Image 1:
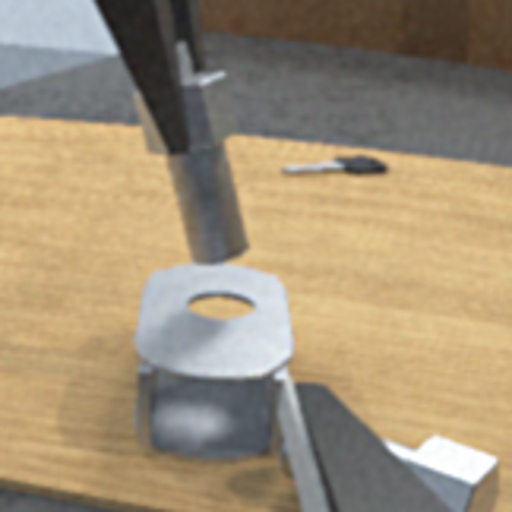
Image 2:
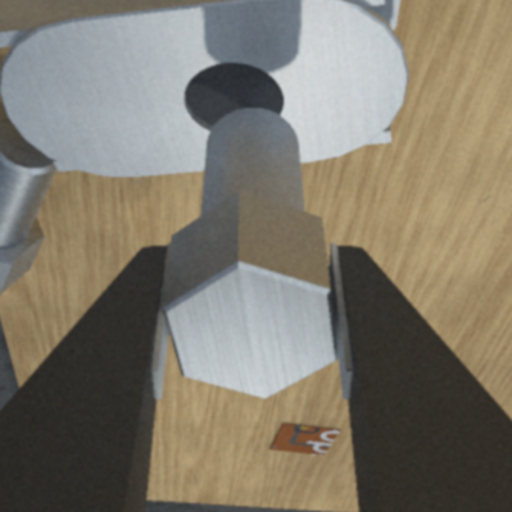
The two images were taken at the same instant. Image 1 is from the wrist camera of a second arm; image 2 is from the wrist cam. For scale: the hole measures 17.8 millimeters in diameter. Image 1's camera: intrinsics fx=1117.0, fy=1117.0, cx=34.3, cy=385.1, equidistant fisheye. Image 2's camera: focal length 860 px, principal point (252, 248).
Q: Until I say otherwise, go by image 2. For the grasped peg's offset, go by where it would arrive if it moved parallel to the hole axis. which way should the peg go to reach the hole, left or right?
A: left
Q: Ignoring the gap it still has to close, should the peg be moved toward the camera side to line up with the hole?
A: No
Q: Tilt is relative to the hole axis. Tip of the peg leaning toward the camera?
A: No
